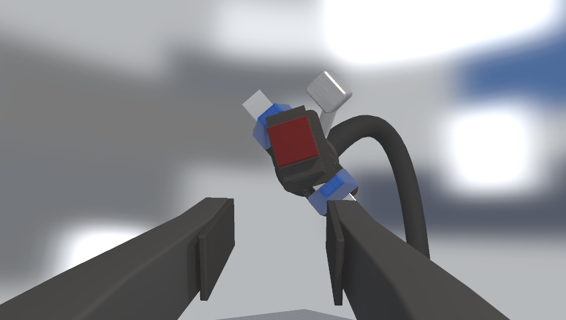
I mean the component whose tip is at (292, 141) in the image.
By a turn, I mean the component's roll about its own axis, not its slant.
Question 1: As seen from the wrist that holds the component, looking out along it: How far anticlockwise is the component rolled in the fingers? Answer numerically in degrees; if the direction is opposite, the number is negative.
23.6
